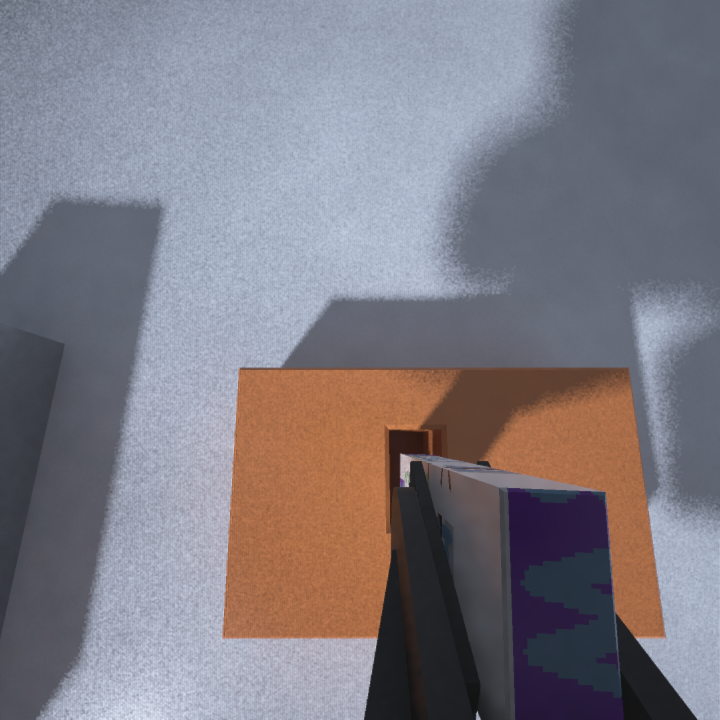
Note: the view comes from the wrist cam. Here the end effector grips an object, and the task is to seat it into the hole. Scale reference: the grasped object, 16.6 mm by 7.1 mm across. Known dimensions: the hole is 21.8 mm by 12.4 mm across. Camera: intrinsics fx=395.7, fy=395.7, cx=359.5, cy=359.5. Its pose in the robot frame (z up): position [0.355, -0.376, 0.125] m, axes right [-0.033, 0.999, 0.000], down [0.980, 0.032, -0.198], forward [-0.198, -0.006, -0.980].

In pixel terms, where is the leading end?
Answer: [415, 492]

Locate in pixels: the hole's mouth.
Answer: [416, 477]

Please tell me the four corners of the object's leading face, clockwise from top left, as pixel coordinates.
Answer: [400, 453], [431, 454], [431, 531], [399, 530]

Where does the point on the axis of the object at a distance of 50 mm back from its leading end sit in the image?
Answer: [483, 555]

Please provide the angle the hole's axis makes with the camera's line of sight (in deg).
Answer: 9°

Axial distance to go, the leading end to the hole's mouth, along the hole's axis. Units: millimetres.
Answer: Can't tell exactly from nearly end-on: about 0 to 3 mm. A side view would settle it.

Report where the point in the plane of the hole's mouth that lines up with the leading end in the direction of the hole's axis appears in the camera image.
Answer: [415, 491]

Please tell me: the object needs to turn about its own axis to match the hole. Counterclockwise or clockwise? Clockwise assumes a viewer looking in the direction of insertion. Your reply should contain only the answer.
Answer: Counterclockwise

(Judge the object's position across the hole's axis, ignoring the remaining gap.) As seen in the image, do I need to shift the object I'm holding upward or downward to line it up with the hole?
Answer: upward

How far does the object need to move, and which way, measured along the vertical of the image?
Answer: 3 mm toward the top

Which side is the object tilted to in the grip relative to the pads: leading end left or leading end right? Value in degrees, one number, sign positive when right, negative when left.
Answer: 0

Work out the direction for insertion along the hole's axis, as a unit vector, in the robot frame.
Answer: [0.00, 0.00, -1.00]

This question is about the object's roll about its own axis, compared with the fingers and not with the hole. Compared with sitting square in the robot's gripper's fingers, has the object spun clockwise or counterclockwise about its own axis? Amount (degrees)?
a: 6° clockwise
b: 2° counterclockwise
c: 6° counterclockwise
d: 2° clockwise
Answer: d

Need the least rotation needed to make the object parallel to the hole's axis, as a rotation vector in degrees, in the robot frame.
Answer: [0, 0, 0]

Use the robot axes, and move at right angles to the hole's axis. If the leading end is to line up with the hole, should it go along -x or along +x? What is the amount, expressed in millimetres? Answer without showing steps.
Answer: -x, 3 mm

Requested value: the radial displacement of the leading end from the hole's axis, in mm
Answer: 3 mm
